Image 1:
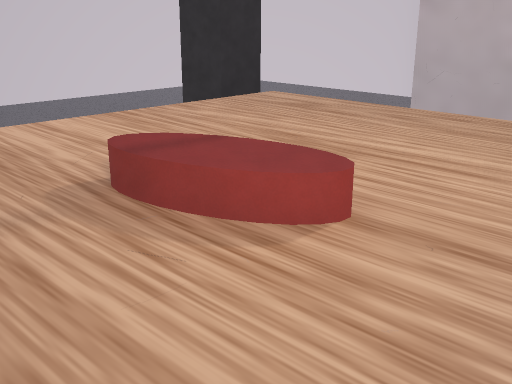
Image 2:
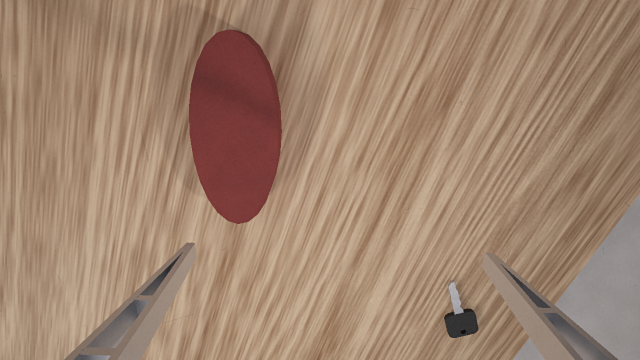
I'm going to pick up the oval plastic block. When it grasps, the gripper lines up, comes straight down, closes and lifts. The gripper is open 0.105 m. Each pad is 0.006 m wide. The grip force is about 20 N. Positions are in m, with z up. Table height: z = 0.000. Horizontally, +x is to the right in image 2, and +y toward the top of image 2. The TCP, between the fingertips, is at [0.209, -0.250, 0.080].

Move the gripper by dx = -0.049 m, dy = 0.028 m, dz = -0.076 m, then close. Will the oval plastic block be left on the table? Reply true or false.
false

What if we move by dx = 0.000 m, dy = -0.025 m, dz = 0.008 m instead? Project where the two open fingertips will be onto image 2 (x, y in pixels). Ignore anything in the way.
[198, 318] and [480, 327]

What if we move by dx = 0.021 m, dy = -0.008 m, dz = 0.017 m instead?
[245, 299] and [564, 309]
